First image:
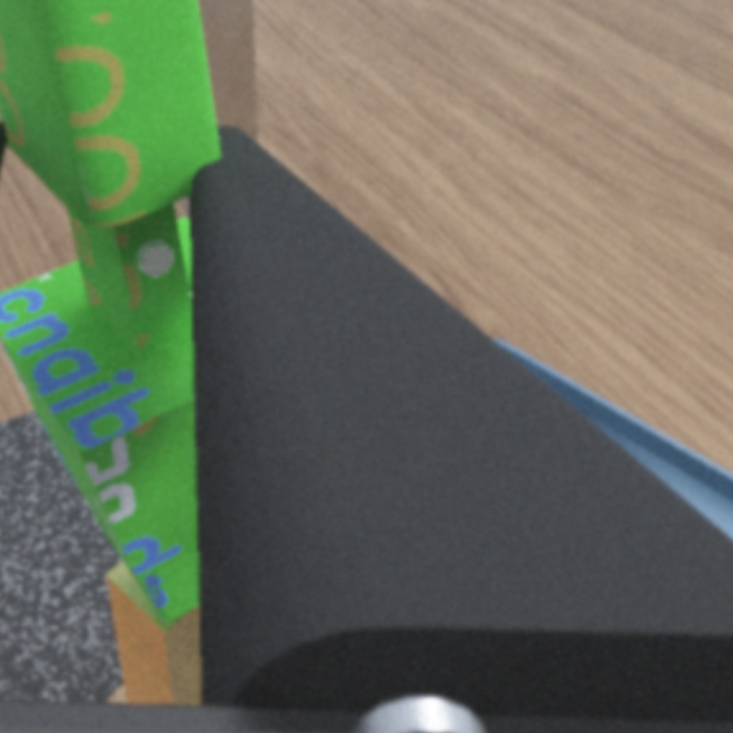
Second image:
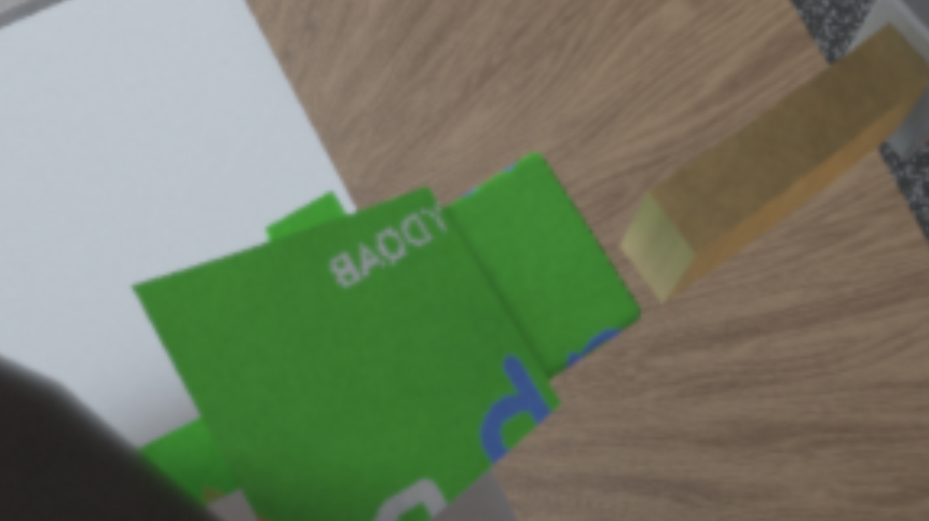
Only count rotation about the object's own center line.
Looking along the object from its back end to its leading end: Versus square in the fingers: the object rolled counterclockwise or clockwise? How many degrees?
counterclockwise, 27.7°
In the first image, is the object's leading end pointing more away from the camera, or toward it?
away
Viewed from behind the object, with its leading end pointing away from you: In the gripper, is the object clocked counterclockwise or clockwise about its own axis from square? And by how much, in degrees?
counterclockwise, 27.7°
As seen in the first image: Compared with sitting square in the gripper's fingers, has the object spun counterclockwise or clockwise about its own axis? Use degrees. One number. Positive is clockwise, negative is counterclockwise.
-27.7
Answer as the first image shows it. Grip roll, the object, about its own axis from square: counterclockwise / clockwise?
counterclockwise
